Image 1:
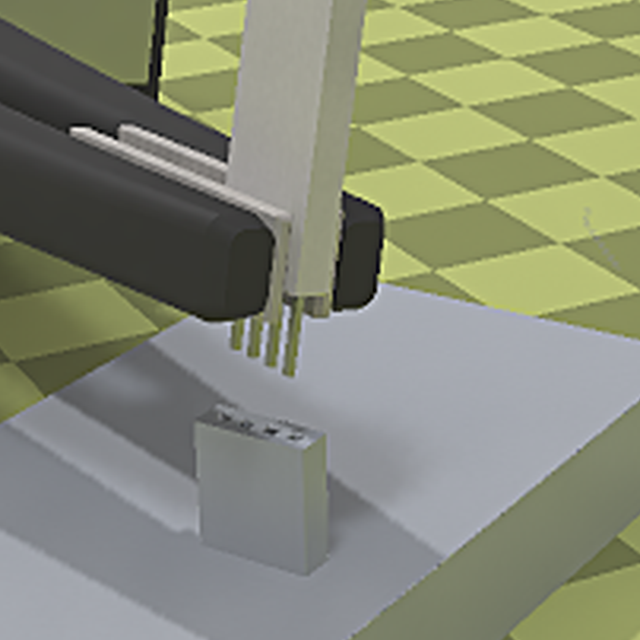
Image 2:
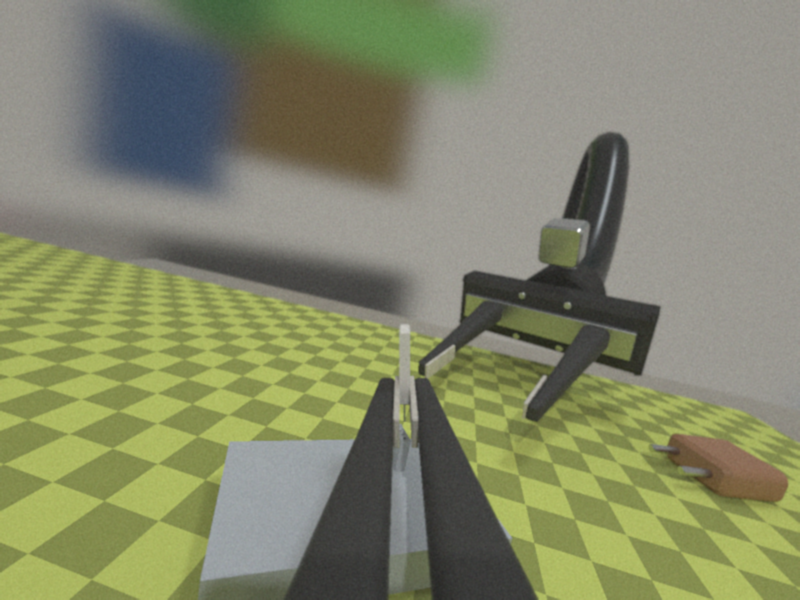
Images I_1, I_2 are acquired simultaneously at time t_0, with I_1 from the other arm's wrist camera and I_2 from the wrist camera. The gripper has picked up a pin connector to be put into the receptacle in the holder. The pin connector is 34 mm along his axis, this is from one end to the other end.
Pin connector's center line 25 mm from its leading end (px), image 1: (296, 71)
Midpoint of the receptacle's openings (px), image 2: (401, 432)
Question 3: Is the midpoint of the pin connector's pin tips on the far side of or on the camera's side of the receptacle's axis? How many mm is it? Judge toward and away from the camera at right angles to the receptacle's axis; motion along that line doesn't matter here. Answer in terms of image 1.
0 mm
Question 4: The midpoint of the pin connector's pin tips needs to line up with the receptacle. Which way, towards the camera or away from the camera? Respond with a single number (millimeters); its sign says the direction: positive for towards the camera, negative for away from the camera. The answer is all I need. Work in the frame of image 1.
0
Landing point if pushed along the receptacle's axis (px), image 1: (264, 429)
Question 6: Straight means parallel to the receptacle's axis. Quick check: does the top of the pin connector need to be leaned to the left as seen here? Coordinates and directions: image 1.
Yes.
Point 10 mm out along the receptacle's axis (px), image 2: (406, 407)
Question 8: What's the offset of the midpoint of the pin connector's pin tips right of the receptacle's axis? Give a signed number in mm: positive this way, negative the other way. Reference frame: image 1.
0
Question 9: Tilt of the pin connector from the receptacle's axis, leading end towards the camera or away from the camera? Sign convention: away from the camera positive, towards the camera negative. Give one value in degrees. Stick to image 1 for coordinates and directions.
-7
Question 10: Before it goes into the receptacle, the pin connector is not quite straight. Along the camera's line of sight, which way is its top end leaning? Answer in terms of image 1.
Away from the camera
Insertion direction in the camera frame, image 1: [0.04, 0.91, 0.41]
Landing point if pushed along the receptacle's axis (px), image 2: (401, 431)
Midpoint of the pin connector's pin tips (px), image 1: (261, 361)
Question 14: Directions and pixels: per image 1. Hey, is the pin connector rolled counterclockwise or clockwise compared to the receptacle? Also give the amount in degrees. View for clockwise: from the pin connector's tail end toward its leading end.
Clockwise, 19°
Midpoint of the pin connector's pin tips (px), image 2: (404, 416)
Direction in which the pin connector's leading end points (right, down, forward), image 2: [0.00, 0.98, 0.18]
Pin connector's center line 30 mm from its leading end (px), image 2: (404, 338)
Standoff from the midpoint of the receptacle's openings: 6 mm
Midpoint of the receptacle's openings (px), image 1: (259, 426)
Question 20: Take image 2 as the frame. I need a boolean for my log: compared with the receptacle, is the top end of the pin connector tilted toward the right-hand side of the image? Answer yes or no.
no
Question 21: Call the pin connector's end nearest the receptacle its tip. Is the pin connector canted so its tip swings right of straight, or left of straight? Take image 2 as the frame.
Right
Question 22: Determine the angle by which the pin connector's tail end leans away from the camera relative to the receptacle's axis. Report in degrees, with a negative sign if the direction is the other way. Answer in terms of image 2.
-2
